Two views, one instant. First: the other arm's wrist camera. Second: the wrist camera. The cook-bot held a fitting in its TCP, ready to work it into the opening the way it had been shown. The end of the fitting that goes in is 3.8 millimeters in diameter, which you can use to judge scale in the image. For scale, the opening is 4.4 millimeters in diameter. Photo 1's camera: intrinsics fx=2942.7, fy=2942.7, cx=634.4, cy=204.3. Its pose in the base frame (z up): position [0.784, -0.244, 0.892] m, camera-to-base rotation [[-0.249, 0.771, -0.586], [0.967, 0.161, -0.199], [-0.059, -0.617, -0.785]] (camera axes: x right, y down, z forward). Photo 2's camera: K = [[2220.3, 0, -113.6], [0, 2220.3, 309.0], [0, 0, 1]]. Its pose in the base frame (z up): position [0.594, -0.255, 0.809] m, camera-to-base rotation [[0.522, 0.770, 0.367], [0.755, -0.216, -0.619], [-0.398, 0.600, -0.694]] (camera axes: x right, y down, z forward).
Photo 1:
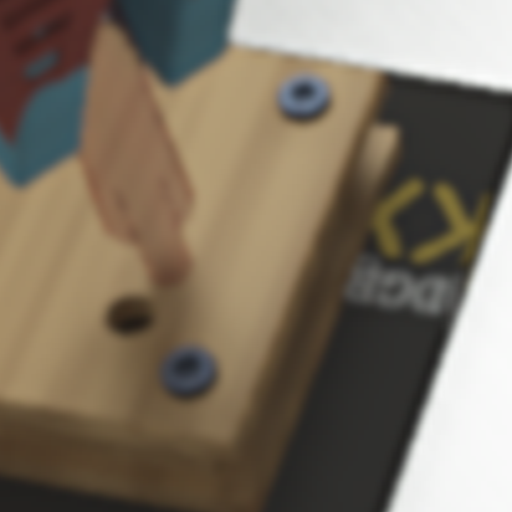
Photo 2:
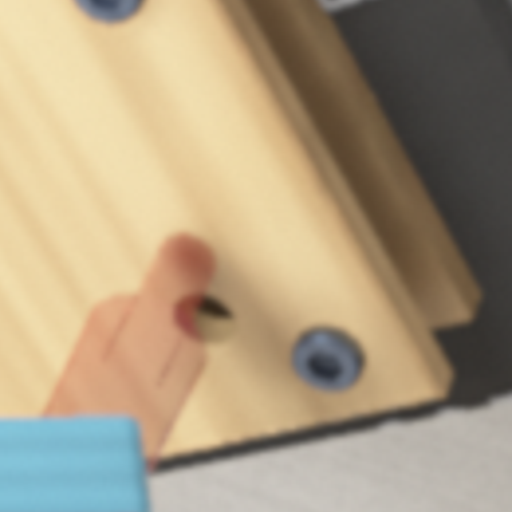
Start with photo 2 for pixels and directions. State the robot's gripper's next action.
Tilt the fitting's tail end 2.5° towards the camera, pivoting on its tip. Shift the fitting 2.8 mm right and 4.7 mm away from the camera. Then push it straight in.
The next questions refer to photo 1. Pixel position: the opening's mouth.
[129, 315]
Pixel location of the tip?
[171, 268]
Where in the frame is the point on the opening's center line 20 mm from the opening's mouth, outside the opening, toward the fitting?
[79, 162]
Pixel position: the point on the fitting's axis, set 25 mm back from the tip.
[99, 80]
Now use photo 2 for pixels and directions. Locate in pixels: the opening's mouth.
[203, 319]
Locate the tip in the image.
[189, 255]
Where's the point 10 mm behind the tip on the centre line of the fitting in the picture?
[140, 354]
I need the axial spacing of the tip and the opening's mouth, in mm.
0.2 mm
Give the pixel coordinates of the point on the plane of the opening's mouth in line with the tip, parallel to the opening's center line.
[190, 253]
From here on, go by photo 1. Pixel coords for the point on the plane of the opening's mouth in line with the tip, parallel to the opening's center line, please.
[171, 270]
